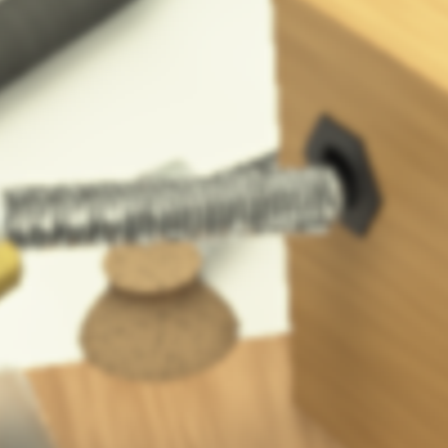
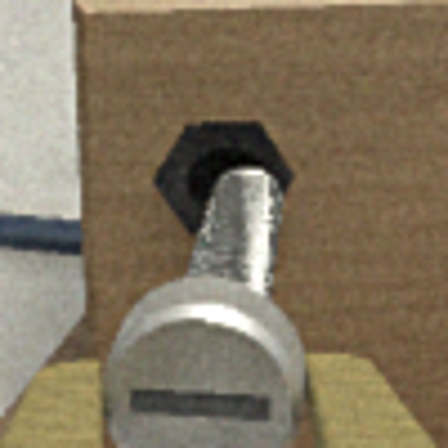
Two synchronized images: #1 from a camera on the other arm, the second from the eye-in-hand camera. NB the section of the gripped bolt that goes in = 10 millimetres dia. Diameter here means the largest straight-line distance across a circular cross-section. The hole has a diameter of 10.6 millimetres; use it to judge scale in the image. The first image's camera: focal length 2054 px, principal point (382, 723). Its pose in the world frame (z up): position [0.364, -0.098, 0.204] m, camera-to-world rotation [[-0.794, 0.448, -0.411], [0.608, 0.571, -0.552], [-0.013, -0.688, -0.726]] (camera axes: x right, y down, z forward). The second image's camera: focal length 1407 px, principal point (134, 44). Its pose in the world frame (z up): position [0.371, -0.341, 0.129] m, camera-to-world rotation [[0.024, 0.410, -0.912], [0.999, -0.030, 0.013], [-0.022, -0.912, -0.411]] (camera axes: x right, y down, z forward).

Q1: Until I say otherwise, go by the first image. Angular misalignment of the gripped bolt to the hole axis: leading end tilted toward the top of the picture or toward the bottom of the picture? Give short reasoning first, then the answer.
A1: Leading end at (326, 199)
50 mm back along its center line: (19, 219)
If it were straight, that would be at (47, 318)
The difference has a component of 102.7 px toward the top of the picture
At about 7.21 px/mm, that's 102.7 / 7.21 = 14.2 mm
Its back end leans asin(14.2 / 50) = 16° that way, so its leading end points toward the bottom of the picture
=> Down

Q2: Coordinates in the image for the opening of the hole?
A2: (339, 177)

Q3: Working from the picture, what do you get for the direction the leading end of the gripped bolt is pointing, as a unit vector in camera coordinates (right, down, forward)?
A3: [0.86, -0.18, 0.47]

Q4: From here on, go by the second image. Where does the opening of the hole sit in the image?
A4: (223, 180)

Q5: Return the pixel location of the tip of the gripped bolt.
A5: (247, 201)

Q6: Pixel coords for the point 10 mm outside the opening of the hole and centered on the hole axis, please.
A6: (230, 218)

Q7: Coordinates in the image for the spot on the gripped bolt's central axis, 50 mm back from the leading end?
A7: (213, 345)

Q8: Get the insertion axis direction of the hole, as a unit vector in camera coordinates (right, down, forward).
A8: [-0.02, -0.41, 0.91]

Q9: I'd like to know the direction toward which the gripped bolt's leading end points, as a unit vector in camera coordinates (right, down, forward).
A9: [0.15, -0.19, 0.97]

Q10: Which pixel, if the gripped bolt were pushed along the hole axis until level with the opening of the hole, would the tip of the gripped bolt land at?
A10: (244, 184)

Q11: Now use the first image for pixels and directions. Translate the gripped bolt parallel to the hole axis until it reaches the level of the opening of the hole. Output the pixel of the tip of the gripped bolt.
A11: (350, 189)
